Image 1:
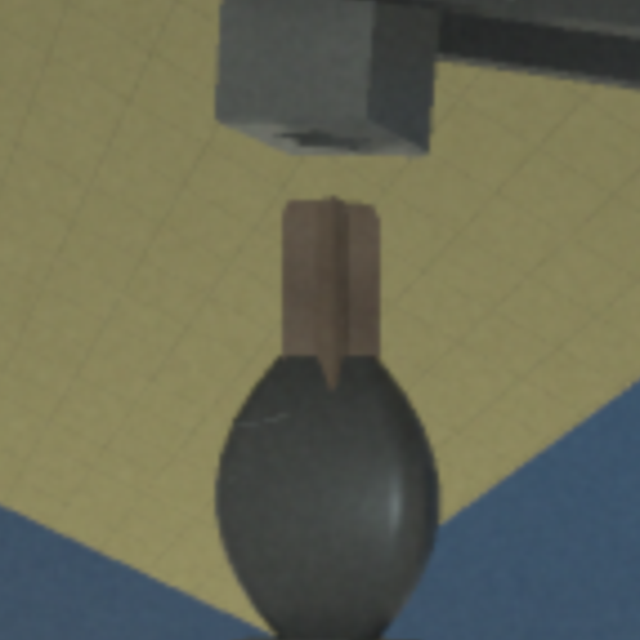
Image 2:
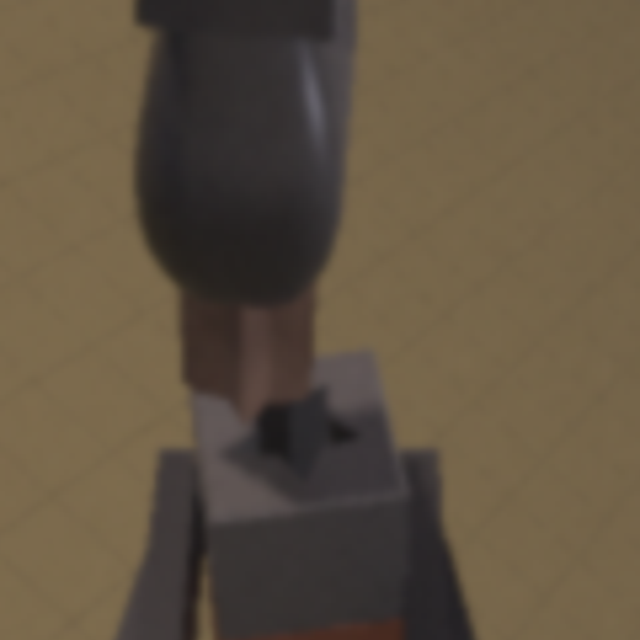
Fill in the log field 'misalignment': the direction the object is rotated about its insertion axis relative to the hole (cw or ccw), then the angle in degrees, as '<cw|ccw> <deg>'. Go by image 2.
cw 13

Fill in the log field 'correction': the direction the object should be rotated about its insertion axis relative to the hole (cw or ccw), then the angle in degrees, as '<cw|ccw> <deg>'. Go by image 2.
ccw 13

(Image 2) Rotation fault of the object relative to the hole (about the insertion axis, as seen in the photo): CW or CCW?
CW

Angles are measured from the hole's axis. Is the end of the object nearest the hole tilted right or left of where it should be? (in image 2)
left

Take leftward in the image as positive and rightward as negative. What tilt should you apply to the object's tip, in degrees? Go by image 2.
-2°

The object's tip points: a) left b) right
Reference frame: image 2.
a

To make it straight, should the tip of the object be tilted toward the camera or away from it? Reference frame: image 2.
The tip should be tilted 5° toward the camera.

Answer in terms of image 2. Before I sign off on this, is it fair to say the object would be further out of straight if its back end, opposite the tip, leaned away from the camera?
No

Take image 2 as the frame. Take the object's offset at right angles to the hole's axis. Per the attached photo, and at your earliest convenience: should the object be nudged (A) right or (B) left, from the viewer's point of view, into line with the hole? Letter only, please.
A

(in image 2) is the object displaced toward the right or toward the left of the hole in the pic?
toward the left
